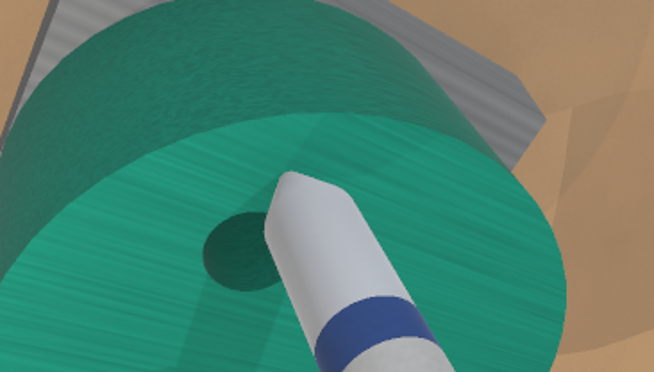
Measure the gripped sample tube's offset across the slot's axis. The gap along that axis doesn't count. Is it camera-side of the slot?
Yes.
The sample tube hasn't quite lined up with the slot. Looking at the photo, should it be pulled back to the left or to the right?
It should be pulled back to the left.
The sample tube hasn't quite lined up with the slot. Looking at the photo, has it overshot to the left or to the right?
It has overshot to the right.
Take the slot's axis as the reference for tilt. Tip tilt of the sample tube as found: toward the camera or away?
As found, the tip is tilted 2° toward the camera.
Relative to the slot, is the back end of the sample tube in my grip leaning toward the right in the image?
Yes
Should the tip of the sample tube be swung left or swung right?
It should be swung right.
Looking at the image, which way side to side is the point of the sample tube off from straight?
Left
